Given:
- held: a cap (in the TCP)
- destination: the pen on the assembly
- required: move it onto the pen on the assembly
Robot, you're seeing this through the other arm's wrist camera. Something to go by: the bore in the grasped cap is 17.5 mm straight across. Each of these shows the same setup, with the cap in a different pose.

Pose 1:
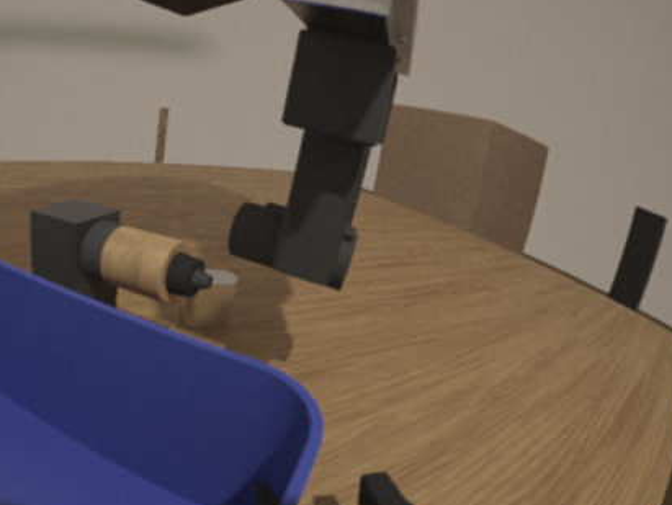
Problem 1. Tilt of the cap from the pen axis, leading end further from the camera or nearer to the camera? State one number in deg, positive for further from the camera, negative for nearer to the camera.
-1
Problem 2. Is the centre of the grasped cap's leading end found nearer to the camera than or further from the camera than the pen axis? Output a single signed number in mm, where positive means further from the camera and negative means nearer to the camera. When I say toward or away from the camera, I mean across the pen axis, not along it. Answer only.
13.1
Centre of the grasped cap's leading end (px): (239, 228)
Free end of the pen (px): (210, 283)
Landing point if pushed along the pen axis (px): (237, 227)

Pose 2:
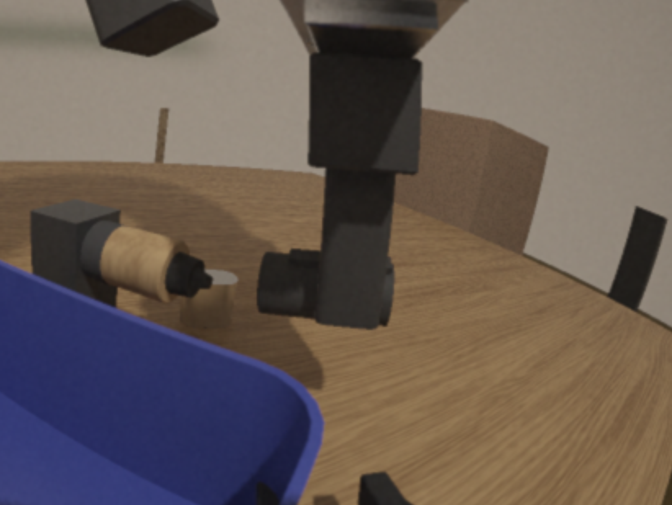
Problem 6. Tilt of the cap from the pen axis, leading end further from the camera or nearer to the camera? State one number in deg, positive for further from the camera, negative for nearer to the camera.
-3
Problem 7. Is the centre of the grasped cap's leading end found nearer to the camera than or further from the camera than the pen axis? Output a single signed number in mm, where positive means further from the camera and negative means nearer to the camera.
1.9
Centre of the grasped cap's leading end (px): (263, 282)
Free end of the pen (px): (210, 283)
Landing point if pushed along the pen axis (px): (216, 269)

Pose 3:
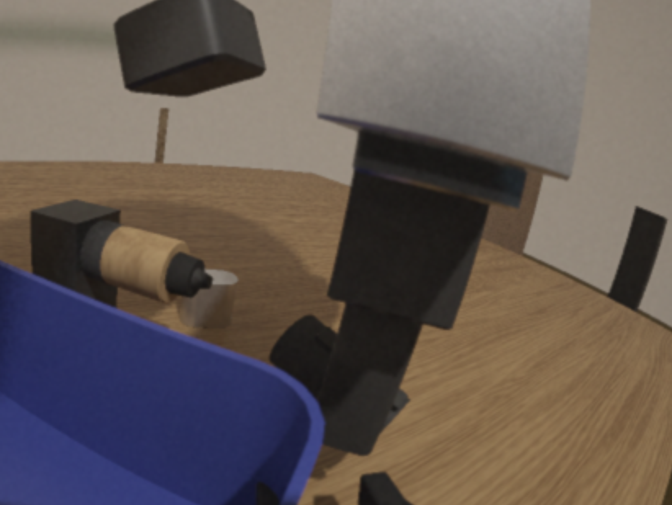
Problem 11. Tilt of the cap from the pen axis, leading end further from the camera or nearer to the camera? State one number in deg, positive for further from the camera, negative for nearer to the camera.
13
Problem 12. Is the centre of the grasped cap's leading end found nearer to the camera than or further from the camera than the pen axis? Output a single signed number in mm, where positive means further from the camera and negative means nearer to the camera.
2.3
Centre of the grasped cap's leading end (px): (291, 338)
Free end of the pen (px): (210, 283)
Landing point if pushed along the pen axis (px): (203, 311)

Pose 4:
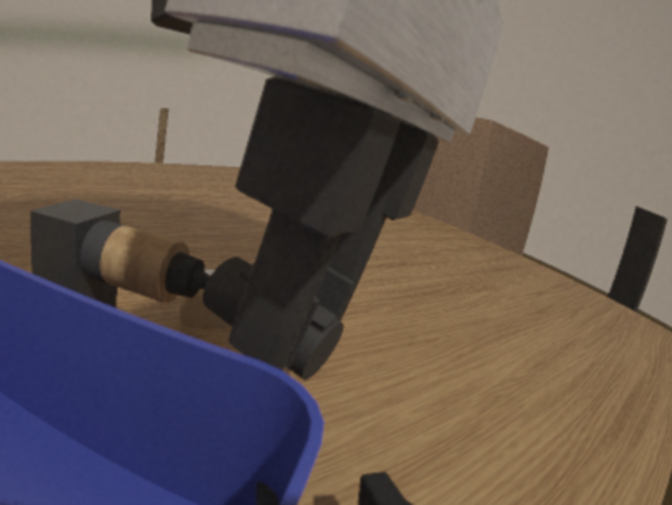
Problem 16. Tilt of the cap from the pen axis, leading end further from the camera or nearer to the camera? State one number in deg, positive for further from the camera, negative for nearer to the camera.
13
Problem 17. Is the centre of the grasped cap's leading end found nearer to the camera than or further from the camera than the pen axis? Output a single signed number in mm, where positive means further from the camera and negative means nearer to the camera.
1.6
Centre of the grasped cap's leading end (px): (224, 283)
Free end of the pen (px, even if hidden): (210, 283)
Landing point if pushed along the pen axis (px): (212, 279)

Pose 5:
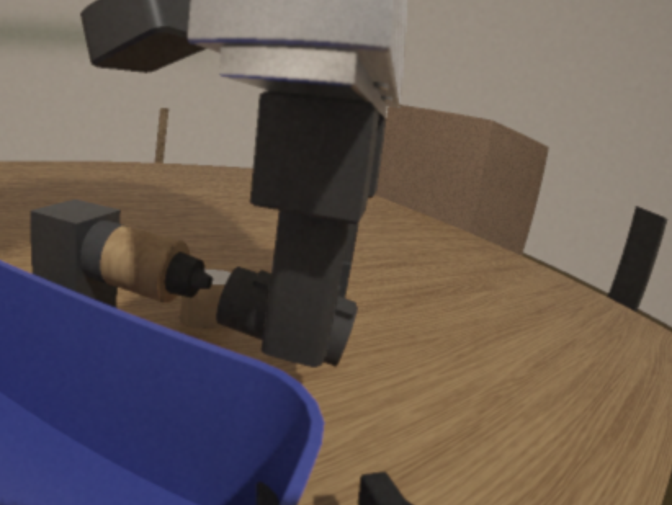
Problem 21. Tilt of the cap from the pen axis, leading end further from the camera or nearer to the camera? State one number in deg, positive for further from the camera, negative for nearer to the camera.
-4
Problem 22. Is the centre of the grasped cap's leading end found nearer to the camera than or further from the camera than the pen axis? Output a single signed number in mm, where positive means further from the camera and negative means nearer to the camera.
1.1
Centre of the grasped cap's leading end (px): (228, 295)
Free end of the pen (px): (210, 283)
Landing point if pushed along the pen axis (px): (209, 289)
